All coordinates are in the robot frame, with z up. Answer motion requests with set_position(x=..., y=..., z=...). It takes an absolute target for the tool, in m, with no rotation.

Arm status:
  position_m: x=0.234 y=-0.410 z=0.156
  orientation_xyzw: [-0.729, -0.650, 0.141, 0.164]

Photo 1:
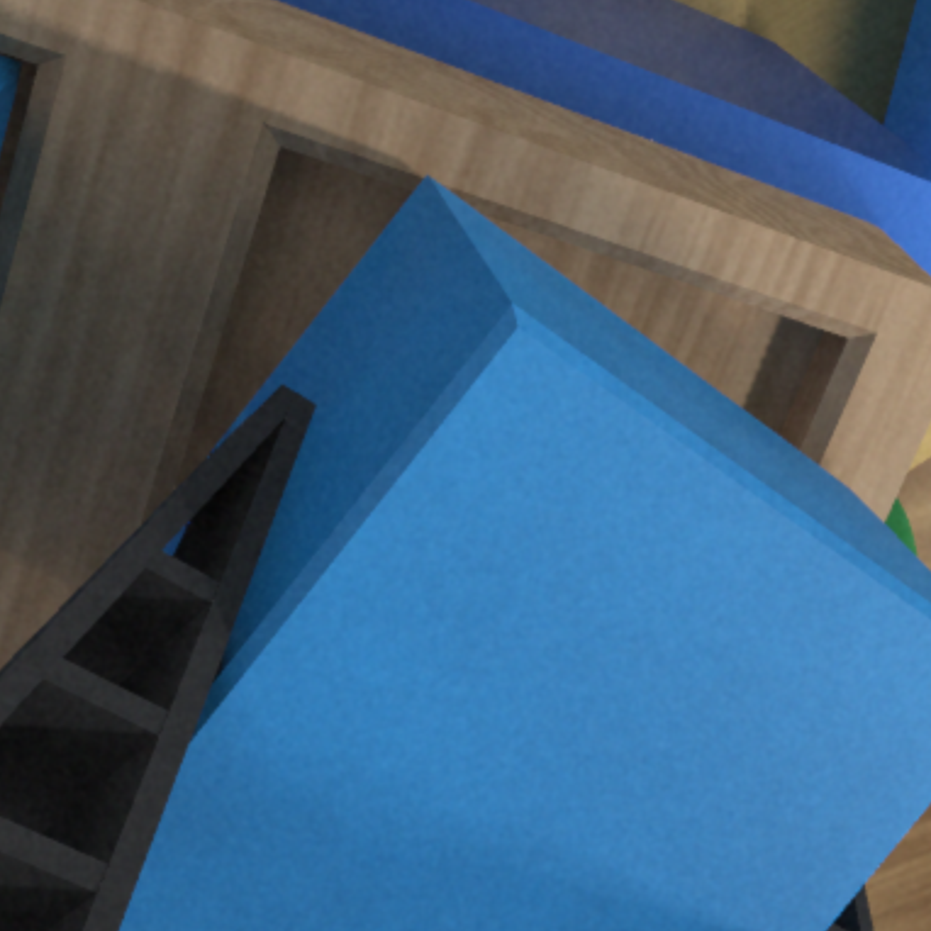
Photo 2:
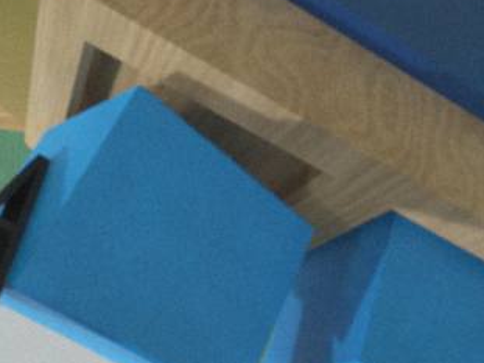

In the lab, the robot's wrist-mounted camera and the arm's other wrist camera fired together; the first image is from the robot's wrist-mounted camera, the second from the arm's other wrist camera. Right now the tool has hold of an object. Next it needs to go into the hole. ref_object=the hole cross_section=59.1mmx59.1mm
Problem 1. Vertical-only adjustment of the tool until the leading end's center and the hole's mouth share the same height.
set_position(x=0.234, y=-0.410, z=0.152)
